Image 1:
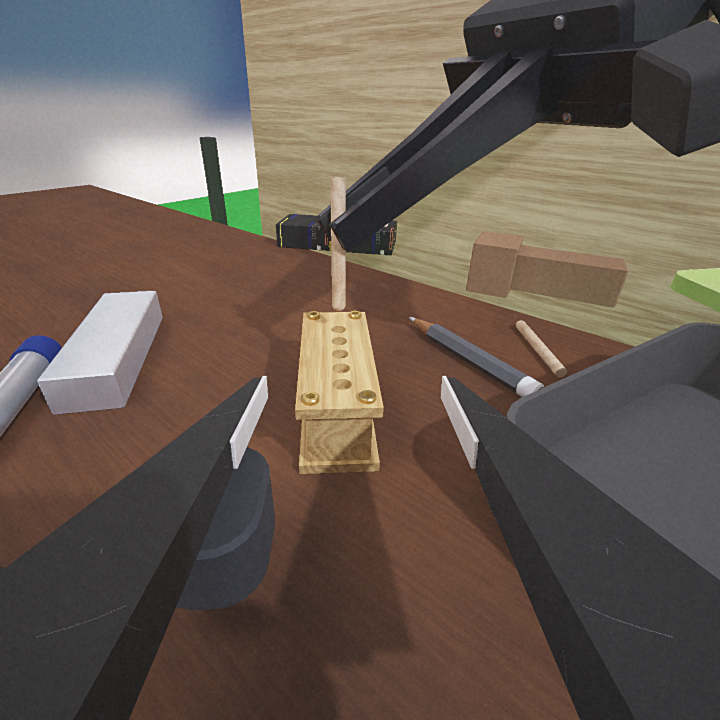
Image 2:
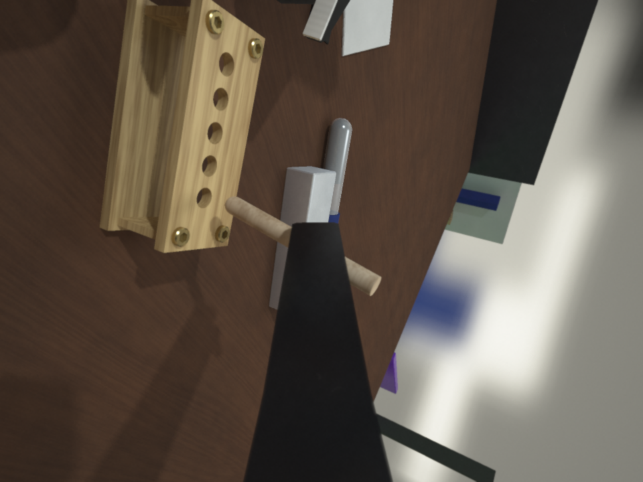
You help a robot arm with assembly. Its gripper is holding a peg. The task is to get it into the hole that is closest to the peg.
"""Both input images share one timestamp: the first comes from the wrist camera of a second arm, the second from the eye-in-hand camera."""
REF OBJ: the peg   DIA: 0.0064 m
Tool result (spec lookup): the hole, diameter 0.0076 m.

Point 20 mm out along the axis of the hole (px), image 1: (338, 291)

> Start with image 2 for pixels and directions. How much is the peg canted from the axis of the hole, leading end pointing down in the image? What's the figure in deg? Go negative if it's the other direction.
-11

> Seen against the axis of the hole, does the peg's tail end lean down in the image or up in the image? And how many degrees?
11 deg down
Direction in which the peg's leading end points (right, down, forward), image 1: [-0.01, 0.94, 0.33]
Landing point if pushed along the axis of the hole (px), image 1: (338, 330)
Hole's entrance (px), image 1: (338, 329)
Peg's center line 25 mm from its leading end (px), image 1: (338, 257)
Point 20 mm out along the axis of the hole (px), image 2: (248, 211)

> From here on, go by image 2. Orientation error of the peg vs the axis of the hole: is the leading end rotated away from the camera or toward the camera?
Toward

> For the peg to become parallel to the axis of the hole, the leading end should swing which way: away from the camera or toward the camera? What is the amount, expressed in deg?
2 deg away
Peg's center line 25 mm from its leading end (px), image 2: (284, 234)
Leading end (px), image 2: (227, 201)
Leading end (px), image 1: (338, 310)
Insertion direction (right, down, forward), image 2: [-0.87, -0.27, 0.41]
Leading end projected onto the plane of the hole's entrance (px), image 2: (204, 195)

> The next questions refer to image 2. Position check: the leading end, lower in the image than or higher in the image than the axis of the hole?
Higher

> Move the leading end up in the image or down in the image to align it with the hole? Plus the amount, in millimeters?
1.0 mm down

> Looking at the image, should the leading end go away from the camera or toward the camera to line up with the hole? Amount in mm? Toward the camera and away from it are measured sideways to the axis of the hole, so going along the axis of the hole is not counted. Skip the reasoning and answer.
0.3 mm away
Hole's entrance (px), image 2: (204, 198)
